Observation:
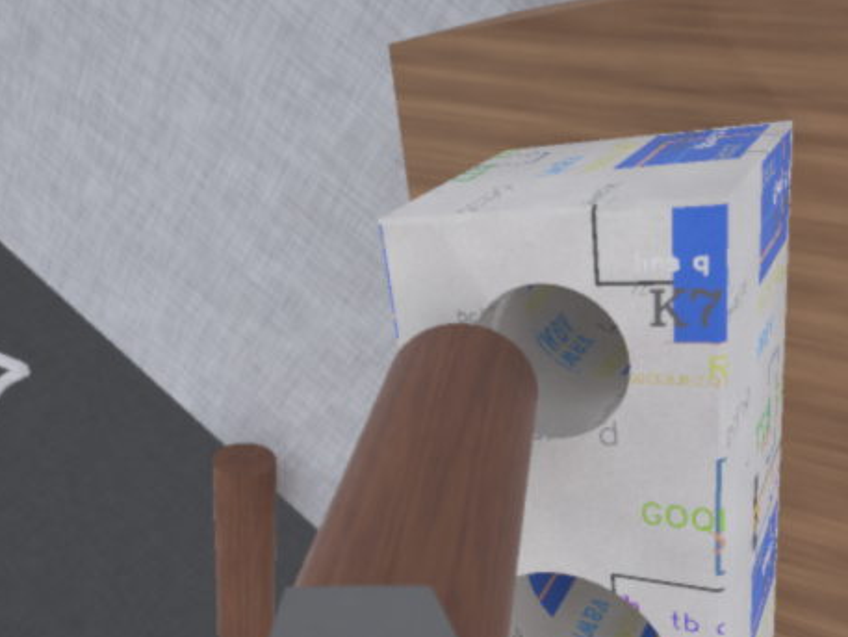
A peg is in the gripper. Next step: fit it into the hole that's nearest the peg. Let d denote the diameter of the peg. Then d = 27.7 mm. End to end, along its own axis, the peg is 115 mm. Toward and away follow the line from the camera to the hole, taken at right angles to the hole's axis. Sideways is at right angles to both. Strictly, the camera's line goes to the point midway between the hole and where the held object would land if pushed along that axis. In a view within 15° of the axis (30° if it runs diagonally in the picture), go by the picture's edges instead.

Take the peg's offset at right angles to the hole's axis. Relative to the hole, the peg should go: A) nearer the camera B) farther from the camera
A

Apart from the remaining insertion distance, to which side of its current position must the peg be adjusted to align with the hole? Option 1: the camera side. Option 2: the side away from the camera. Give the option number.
1

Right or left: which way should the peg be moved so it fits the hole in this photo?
right

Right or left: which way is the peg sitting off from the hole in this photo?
left

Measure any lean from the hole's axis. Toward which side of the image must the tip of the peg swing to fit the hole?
Right

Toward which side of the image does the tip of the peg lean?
Left

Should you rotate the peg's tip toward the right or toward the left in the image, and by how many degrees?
Toward the right, 14°
